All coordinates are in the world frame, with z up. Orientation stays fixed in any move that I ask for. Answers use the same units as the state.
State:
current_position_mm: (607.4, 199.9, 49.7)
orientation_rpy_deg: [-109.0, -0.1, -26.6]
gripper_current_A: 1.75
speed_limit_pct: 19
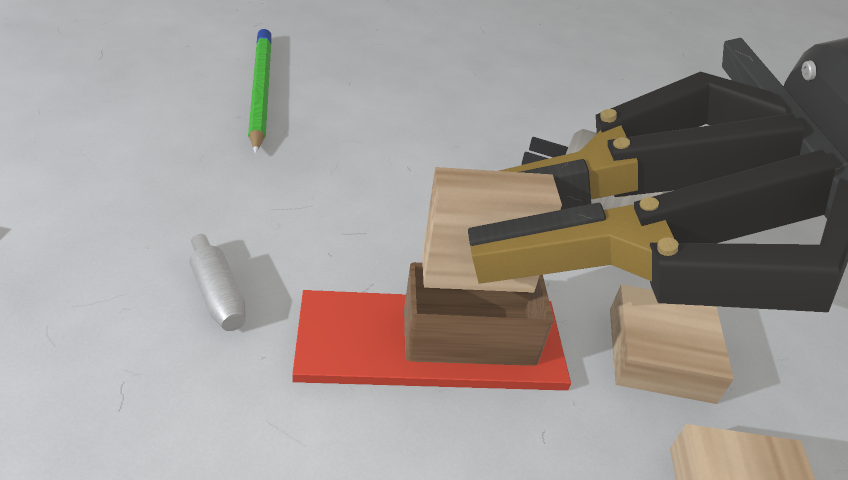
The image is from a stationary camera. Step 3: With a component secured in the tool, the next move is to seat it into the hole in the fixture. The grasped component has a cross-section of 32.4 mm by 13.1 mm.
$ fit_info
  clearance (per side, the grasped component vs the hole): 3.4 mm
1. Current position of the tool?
(607.4, 199.9, 49.7)
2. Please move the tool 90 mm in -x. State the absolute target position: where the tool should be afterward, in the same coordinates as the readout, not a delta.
(517.4, 199.9, 49.7)
